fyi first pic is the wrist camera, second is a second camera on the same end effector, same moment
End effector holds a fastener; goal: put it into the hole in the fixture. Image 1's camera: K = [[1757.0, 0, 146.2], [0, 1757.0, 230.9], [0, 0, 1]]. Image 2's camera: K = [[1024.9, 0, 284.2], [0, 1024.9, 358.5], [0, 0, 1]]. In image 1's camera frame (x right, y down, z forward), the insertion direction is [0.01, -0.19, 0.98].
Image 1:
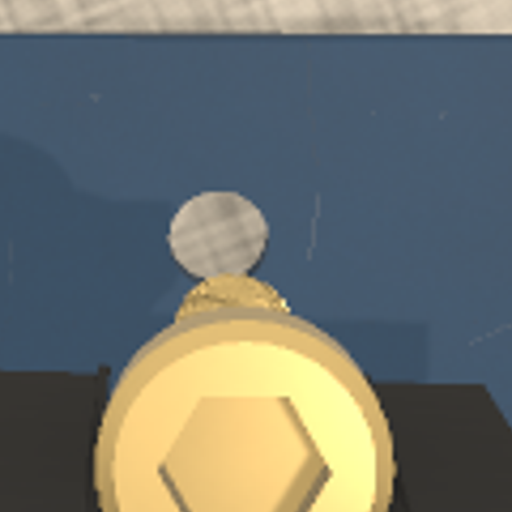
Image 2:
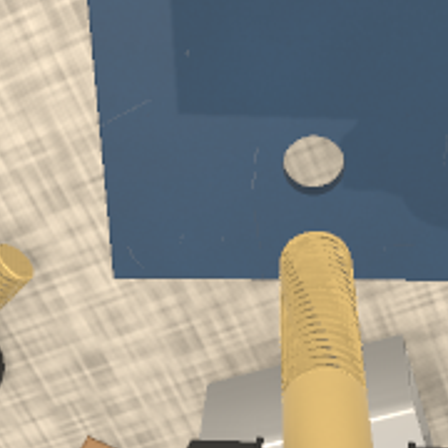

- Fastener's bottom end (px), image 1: x=232, y=330
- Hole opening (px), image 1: x=218, y=240
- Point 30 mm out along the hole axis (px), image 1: x=229, y=307
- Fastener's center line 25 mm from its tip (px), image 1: x=236, y=375
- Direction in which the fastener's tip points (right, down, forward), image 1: [0.04, -0.07, 1.00]
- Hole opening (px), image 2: x=313, y=166
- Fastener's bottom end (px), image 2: x=315, y=260
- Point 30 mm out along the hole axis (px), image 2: x=315, y=239
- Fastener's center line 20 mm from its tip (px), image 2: x=321, y=349
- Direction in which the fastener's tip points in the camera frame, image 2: [-0.01, -0.61, 0.79]
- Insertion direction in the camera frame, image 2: [0.02, -0.51, 0.86]
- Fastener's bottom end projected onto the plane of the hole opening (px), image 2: x=313, y=165
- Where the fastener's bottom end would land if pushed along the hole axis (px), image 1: x=218, y=241
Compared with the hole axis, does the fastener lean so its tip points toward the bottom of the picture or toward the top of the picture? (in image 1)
Down
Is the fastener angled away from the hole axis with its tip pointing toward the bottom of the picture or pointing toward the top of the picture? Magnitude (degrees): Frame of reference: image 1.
Down, 7°
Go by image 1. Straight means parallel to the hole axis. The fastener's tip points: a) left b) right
b
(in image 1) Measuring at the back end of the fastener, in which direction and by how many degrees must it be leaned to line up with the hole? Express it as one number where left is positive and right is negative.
-2°
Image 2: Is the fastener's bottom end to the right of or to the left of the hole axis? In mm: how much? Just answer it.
0 mm
